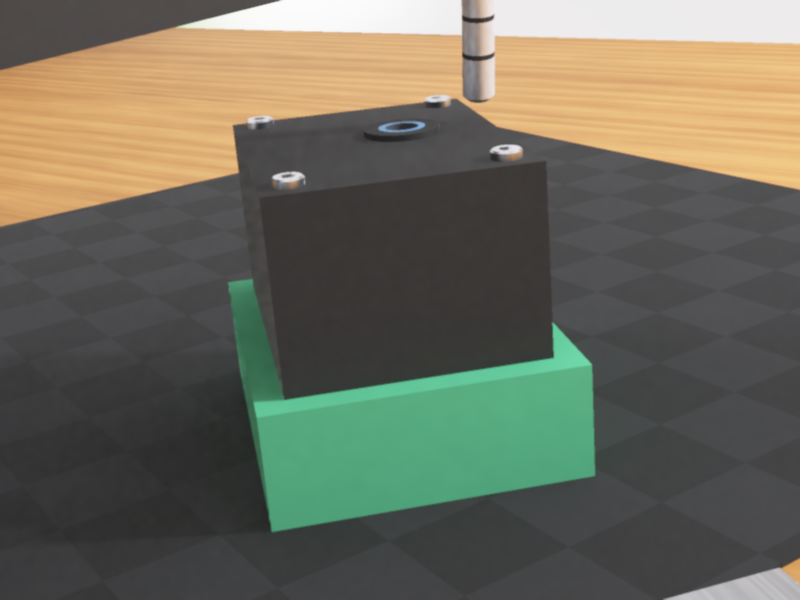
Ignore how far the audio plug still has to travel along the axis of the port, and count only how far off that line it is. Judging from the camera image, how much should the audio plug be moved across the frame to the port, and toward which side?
16 mm toward the left

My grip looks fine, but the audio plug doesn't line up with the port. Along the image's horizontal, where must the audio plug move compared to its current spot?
To the left of it.

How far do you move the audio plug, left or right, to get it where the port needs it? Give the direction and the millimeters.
16 mm left

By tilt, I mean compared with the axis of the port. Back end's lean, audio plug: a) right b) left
a

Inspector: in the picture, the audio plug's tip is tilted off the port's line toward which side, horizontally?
Left

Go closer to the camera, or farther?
Closer.

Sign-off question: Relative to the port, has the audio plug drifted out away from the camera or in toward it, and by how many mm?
Out away from the camera, 6 mm

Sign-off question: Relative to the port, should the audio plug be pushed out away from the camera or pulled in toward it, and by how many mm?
In toward the camera, 6 mm

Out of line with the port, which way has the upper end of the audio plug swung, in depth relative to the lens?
Toward the lens
